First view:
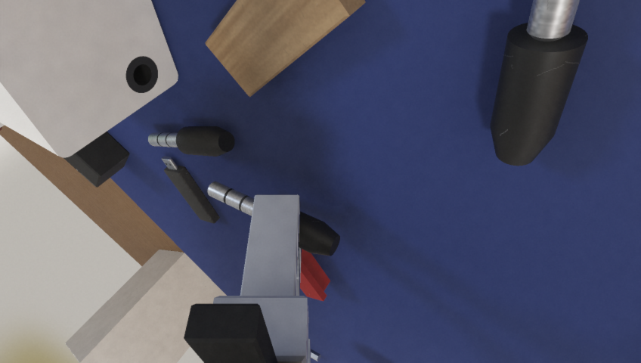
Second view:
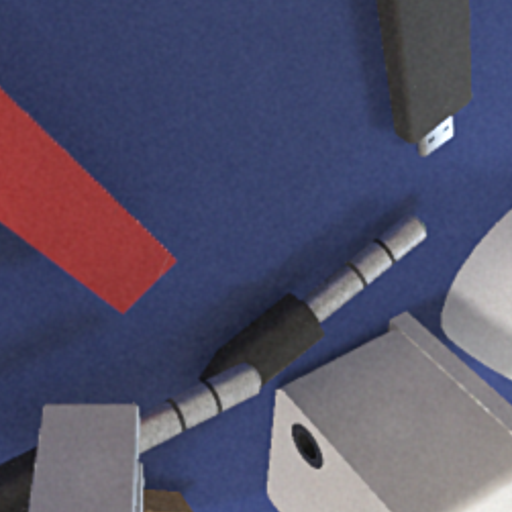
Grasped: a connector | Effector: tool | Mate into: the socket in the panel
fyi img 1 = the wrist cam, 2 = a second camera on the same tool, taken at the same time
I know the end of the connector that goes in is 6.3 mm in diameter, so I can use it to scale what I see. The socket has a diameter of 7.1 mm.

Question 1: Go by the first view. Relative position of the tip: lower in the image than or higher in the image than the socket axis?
Lower
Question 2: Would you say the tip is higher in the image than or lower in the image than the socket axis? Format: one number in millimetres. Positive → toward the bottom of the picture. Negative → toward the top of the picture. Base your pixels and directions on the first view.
27.1
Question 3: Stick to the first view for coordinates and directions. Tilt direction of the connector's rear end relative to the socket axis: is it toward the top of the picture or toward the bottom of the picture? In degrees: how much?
1° up
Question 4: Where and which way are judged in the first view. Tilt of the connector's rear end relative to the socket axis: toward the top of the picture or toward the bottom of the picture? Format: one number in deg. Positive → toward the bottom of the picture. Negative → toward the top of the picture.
-1
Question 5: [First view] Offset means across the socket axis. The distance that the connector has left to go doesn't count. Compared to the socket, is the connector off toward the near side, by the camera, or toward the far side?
Toward the far side, 34.0 mm.
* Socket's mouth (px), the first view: (142, 74)
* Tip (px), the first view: (211, 187)
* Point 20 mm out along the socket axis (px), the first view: (185, 91)
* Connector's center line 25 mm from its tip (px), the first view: (262, 211)
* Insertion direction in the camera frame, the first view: [-0.85, -0.37, 0.37]
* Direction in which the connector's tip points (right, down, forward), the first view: [-0.86, -0.35, 0.37]
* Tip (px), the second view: (254, 375)
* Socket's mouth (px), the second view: (307, 446)
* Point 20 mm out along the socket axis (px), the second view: (237, 484)
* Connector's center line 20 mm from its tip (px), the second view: (160, 422)
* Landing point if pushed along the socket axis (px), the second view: (338, 332)
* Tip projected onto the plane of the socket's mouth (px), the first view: (176, 170)
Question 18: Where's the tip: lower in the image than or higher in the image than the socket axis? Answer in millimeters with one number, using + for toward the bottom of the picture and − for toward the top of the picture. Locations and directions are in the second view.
-18.0
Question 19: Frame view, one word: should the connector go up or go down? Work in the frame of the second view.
down
